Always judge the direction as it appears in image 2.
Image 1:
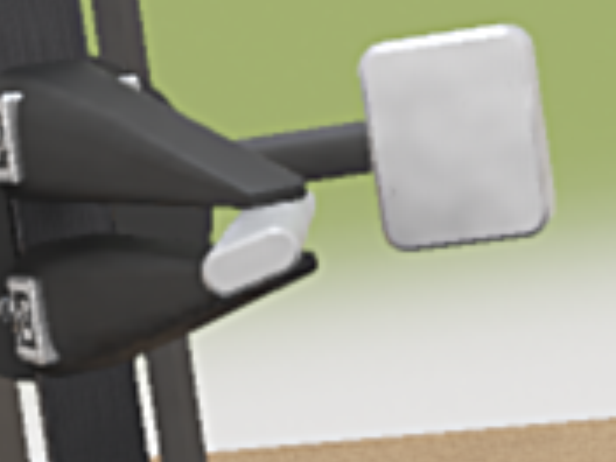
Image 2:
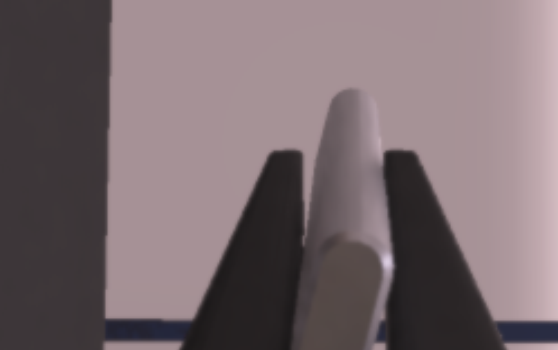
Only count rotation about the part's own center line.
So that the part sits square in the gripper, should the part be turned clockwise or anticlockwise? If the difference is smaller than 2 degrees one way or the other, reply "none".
Anticlockwise

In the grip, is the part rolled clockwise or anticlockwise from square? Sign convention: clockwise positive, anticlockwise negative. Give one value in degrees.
14
